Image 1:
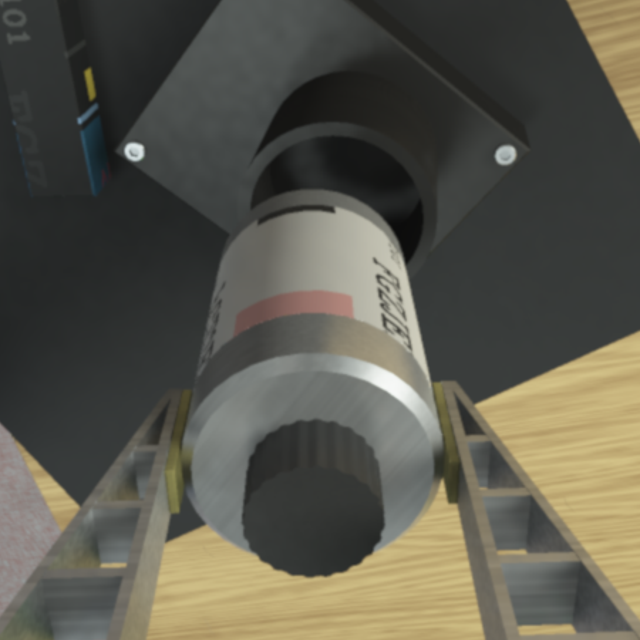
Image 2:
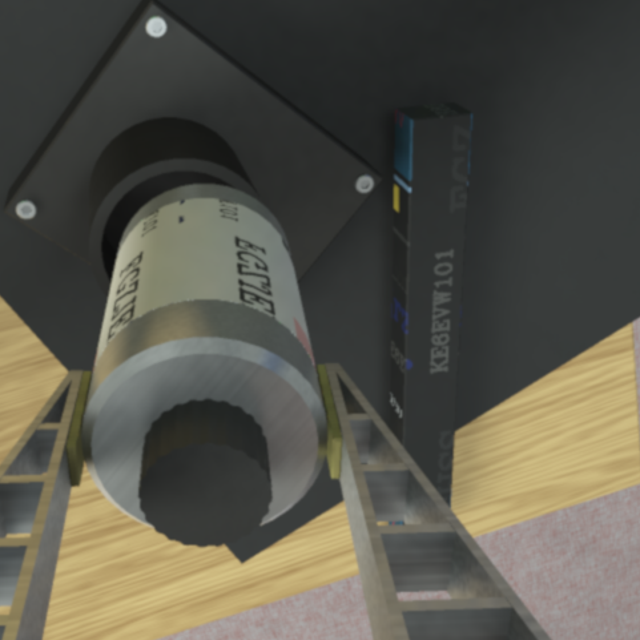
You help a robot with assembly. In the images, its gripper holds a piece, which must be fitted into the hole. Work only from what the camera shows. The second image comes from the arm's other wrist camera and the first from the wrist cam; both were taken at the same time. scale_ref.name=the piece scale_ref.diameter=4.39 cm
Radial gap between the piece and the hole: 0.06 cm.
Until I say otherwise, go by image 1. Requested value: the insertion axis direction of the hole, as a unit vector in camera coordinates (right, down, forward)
[0.09, -0.47, 0.88]
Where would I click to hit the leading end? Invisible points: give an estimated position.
[312, 272]
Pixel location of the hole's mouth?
[336, 218]
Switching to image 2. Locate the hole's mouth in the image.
[182, 247]
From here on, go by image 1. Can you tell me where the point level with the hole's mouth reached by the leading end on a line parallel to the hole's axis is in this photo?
[322, 234]
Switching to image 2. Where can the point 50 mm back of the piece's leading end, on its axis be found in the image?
[204, 367]
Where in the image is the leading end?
[204, 261]
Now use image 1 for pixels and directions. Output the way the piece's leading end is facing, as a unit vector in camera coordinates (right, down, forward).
[-0.03, -0.43, 0.90]
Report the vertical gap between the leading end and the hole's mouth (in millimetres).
21.1 mm
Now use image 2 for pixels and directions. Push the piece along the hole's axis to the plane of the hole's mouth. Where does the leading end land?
[195, 231]
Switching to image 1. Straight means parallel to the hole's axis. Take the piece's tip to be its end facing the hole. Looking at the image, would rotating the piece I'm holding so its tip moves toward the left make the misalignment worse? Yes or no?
Yes
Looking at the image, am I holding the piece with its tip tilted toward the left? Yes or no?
Yes
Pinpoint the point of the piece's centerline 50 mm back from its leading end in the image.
[312, 385]
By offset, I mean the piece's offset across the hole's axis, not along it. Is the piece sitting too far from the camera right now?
Yes
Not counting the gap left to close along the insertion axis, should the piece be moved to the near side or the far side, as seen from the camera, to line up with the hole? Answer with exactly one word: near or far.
near
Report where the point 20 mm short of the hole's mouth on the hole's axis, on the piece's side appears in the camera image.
[328, 253]
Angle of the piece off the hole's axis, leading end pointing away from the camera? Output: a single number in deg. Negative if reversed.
+4
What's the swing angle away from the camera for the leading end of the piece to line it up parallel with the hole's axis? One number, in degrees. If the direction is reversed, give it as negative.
-4
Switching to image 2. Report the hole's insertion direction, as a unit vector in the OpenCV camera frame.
[-0.15, -0.39, 0.91]
